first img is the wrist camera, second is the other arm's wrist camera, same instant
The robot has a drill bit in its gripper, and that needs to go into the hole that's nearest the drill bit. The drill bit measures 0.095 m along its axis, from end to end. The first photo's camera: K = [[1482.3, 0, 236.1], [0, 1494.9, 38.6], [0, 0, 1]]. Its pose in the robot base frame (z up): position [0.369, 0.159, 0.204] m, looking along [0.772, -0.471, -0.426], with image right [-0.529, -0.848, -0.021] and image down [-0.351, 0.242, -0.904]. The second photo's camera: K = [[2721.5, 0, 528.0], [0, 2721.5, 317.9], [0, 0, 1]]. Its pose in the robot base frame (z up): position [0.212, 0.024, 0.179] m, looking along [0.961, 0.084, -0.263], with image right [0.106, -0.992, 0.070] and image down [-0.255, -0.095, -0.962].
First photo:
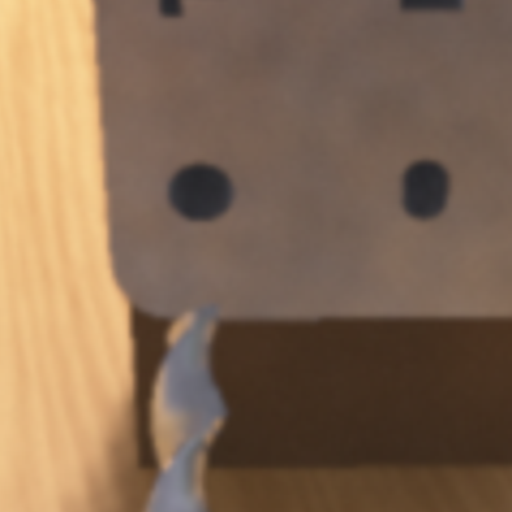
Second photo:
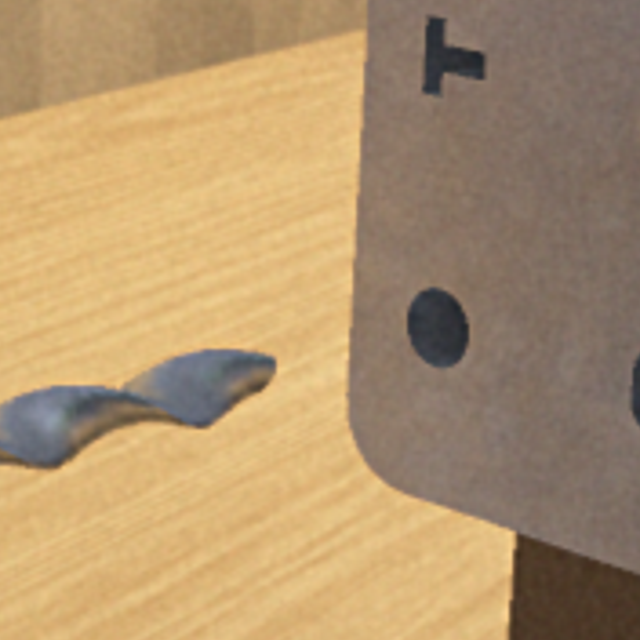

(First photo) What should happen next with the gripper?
It's lined up and straight, so guide it straight in.
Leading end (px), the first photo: (194,325)
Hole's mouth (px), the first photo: (200,192)
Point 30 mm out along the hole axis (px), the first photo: (193,311)
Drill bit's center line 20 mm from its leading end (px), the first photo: (188,427)
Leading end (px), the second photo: (253,376)
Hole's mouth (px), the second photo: (437,328)
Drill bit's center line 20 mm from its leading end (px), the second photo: (125,409)
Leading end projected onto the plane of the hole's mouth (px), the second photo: (439,328)
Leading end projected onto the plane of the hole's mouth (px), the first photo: (202,192)
